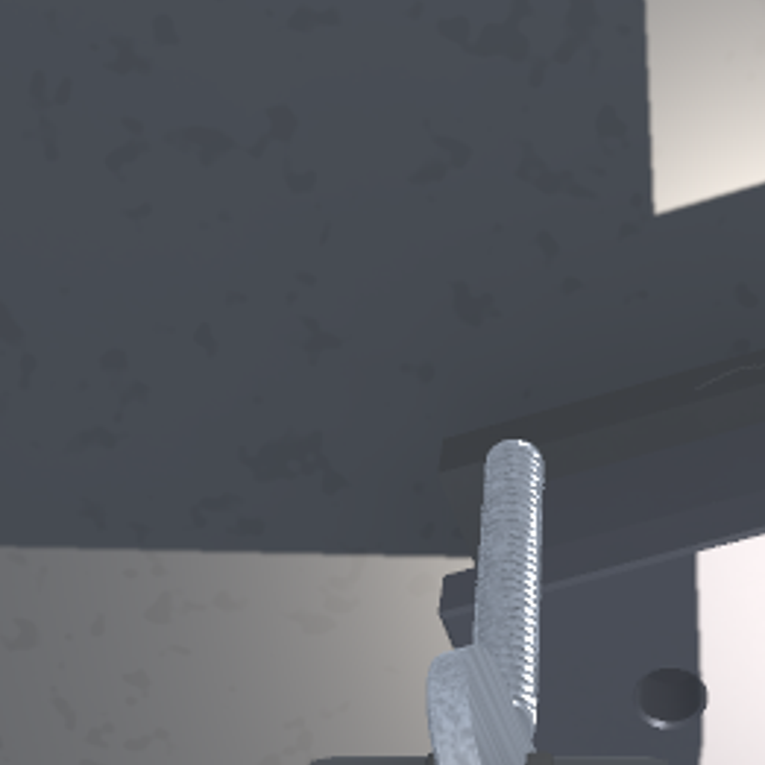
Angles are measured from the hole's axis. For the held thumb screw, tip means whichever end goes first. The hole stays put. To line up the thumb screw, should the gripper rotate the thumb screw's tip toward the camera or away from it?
Rotate the tip 3° away from the camera.
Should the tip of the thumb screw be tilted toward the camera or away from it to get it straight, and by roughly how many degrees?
Away from the camera, 3°
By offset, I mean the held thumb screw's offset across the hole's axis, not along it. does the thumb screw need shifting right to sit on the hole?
yes
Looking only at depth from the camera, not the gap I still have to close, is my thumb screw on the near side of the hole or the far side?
It's on the near side.
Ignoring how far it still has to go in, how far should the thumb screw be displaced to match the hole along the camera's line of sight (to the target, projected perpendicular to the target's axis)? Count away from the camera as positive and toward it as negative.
+23.0 mm
